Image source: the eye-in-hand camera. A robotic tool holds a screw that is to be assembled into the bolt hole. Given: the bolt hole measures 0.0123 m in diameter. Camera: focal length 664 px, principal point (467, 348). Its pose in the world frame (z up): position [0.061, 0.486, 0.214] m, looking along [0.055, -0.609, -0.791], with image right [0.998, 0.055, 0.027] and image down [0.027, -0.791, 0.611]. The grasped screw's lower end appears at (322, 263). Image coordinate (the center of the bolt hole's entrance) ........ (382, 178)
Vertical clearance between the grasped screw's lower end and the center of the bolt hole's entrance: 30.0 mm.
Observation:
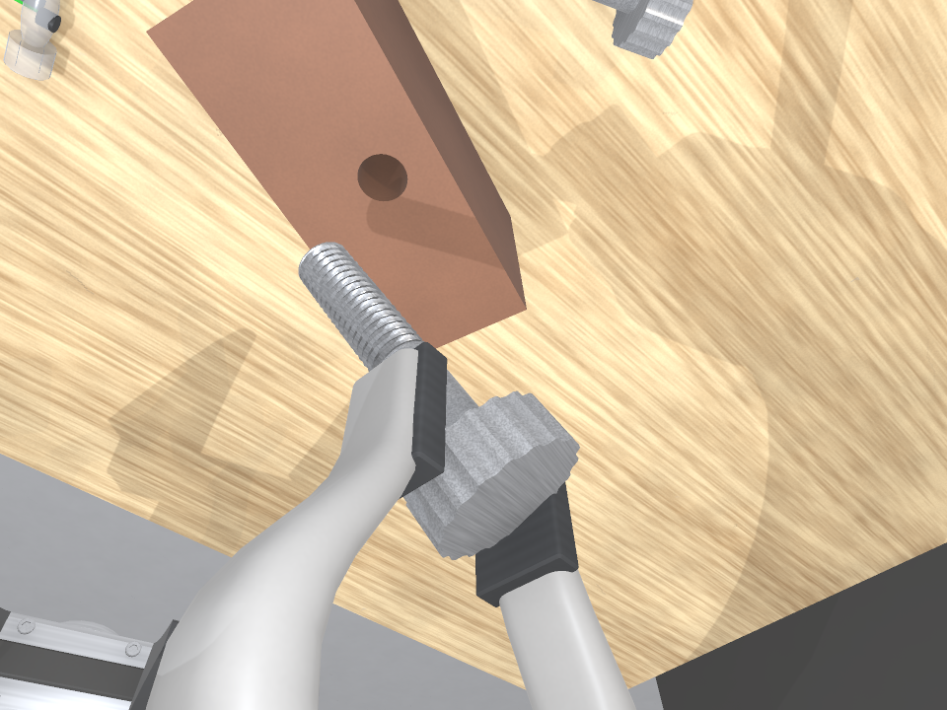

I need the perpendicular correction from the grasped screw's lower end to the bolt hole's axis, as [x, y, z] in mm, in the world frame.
[10.9, 7.1, 0.0]
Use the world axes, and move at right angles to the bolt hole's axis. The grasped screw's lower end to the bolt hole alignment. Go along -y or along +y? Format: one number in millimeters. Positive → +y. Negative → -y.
+7.1
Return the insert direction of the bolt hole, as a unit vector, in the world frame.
[0.00, 0.00, -1.00]
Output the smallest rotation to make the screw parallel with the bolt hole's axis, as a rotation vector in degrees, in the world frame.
[-10, -34, 0]
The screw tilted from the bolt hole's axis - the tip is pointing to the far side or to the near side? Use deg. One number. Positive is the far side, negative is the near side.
-1
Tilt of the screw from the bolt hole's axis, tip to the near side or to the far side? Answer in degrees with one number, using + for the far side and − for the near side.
-1
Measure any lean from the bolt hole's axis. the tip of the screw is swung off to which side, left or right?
left
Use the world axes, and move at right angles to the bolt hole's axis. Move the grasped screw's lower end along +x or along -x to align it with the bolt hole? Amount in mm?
10.9 mm +x
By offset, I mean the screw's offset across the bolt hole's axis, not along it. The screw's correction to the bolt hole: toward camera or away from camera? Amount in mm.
Toward camera, 9.6 mm.
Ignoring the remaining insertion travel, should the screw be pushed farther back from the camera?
No.
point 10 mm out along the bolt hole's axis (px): (379, 195)
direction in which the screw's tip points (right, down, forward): [-0.57, -0.64, 0.52]
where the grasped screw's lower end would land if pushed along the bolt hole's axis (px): (339, 203)
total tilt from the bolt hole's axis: 35°
